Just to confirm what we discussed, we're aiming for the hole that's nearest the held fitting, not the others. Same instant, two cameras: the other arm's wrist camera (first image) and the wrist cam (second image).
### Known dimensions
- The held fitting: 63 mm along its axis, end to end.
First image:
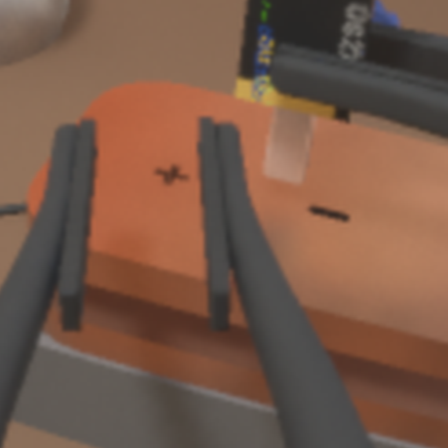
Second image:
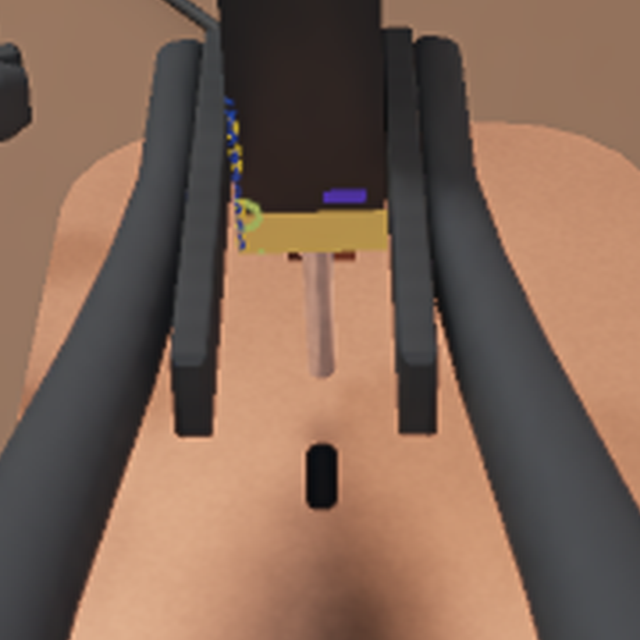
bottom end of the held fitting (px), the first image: (283, 176)
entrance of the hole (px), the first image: (328, 213)
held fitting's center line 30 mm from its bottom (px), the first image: (309, 23)
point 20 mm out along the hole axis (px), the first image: (349, 117)
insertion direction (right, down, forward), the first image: [-0.05, 0.80, 0.60]
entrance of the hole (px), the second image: (321, 476)
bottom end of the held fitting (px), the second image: (321, 350)
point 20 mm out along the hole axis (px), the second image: (317, 274)
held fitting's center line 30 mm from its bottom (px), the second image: (305, 28)
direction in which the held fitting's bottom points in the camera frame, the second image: [0.05, 0.82, 0.57]
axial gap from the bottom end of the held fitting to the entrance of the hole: 0.5 cm
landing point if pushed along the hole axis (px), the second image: (322, 399)
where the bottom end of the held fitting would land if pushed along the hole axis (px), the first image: (279, 201)
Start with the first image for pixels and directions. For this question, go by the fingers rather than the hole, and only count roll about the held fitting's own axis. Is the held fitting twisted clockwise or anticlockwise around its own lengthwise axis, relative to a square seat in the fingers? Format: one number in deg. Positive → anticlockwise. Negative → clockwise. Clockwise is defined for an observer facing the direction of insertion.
0
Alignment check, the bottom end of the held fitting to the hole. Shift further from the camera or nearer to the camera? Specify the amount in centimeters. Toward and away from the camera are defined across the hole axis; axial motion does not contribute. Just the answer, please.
nearer, 0.1 cm
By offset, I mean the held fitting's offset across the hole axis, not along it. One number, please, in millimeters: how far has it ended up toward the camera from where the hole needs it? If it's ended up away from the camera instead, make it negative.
-1 mm
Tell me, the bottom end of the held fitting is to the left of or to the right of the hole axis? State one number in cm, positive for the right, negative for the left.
-0.9
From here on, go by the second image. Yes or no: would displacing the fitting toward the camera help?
Yes
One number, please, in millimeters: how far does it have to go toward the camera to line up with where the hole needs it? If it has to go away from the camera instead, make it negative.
+9 mm
